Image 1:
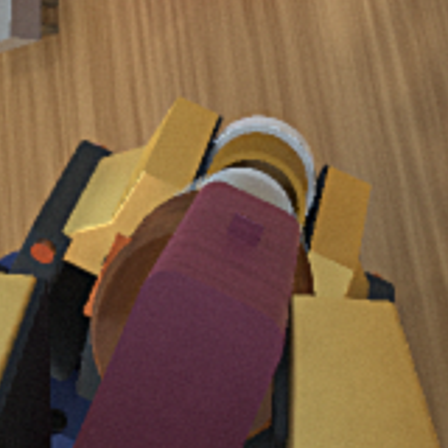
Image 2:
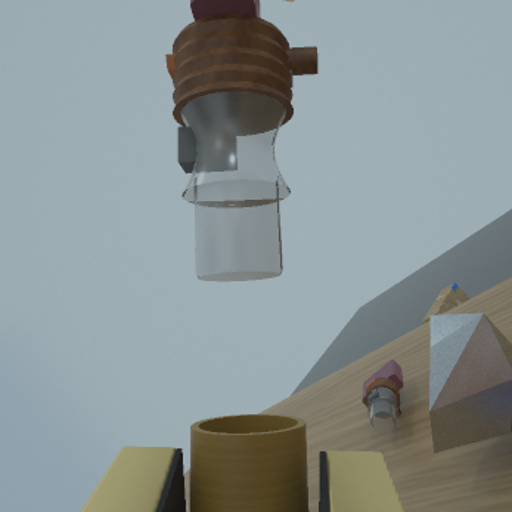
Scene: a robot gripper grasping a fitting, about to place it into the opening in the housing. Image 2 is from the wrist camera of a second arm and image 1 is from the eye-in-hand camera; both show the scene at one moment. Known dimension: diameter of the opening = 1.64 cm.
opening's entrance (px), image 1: (251, 206)
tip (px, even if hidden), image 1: (241, 220)
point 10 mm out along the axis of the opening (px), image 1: (247, 224)
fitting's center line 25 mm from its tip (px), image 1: (221, 271)
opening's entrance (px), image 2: (248, 423)
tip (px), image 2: (239, 276)
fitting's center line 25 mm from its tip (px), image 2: (235, 147)
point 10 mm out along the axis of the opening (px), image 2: (247, 360)
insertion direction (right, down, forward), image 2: [0.03, 0.98, -0.22]
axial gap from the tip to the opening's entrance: 24 mm
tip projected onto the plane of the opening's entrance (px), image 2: (240, 419)
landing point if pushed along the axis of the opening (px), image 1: (252, 178)

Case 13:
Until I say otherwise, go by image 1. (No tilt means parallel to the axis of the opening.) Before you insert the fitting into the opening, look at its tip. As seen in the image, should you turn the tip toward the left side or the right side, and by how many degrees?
The left side, 1.6 degrees

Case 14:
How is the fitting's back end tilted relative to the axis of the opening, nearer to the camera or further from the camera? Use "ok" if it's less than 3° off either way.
ok

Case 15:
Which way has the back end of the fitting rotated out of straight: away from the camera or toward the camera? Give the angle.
Toward the camera, 1.6°

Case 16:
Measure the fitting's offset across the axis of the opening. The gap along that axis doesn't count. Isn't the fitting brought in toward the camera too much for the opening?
Yes

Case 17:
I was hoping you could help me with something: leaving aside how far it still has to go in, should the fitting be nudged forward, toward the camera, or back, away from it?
back

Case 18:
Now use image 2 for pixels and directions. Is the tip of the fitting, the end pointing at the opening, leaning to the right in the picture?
Yes

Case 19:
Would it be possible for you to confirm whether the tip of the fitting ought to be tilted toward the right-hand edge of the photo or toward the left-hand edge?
It ought to be tilted toward the left-hand edge.
